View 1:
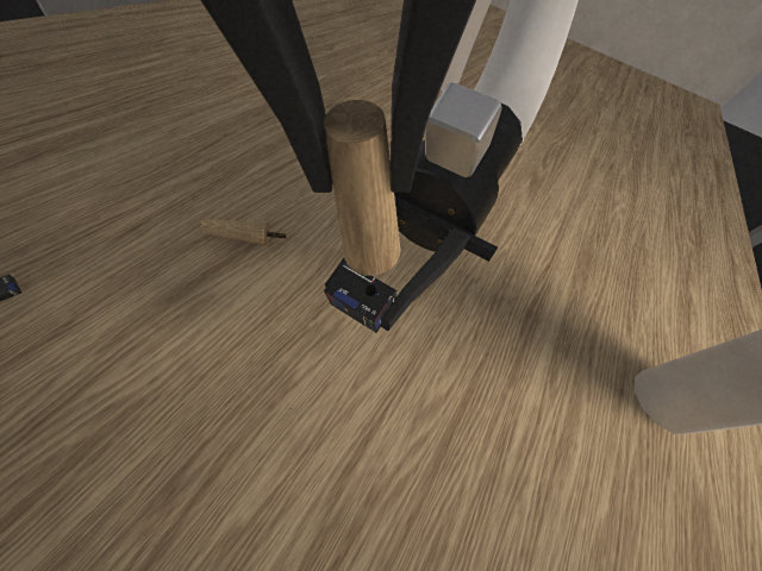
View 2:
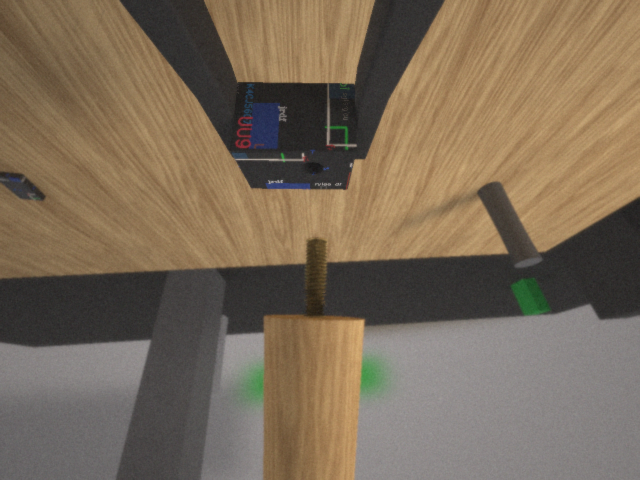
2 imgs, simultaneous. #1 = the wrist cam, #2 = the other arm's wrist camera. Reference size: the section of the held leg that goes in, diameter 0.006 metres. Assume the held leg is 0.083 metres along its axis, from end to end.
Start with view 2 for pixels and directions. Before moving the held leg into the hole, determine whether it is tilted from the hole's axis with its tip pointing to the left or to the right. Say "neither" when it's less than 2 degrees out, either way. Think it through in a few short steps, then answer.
Tip at [317, 239]
50 mm back along its center line: [309, 457]
If it were straight, that would be at [313, 459]
The difference has a component of 4.3 px to the left
At about 4.53 px/mm, that's 4.3 / 4.53 = 0.9 mm
Its back end leans asin(0.9 / 50) = 1° that way, so its tip points to the right
So: neither

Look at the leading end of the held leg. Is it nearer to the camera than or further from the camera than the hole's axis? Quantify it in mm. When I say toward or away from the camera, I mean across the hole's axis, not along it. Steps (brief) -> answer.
View 2: tip at [317, 239], hole at [312, 168]
View 1: tip at [374, 270], hole at [370, 290]
Let g be the gap along the axis, d the offset away from view 2's camera, and s the offset to the right in view 2
s ≈ 1.7 mm
In view 2 it looks 18.6 mm out along the axis: 0.86 g + 0.52 d - 0.01 s = 18.6
In view 1 it looks 9.8 mm out along the axis: 0.38 g - 0.69 d - 0.61 s = 9.8
Solving: g = 23.4 mm, d = -2.8 mm
So: 2.8 mm nearer
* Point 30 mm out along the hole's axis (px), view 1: [367, 266]
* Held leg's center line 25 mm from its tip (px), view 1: [371, 243]
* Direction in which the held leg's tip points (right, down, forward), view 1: [0.04, 0.39, 0.92]
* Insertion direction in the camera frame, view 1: [0.02, 0.39, 0.92]
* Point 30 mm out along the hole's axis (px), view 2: [310, 265]
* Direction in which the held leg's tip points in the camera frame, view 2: [0.03, -0.97, 0.25]
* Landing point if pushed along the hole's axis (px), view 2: [318, 163]
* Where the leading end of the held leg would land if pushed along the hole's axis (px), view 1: [376, 288]

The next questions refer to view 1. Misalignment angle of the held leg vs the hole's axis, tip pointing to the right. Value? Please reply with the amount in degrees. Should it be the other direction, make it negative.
1
